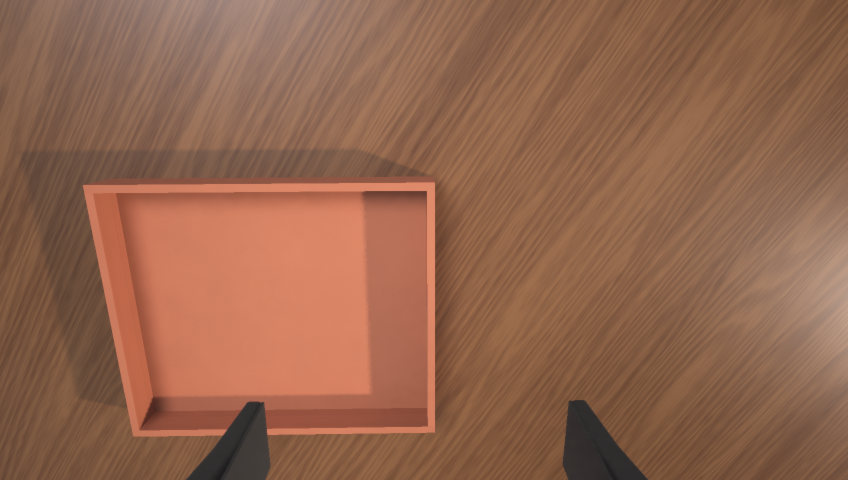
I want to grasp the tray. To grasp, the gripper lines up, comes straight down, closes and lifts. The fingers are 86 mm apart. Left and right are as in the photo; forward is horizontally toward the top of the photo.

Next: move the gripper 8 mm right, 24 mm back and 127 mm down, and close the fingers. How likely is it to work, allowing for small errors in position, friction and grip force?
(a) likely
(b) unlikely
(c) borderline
a

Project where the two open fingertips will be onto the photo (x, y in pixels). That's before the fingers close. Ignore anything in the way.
(354, 320) and (508, 320)

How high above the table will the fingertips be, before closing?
6 mm

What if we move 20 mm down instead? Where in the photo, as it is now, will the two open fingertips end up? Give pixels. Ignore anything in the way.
(285, 394) and (547, 393)

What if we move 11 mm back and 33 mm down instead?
(297, 399) and (535, 398)

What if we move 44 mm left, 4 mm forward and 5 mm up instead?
(102, 436) and (415, 434)

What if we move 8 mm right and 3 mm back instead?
(297, 442) and (593, 441)

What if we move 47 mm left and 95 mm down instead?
(228, 303) and (408, 303)

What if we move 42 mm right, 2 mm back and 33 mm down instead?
(415, 377) and (655, 376)
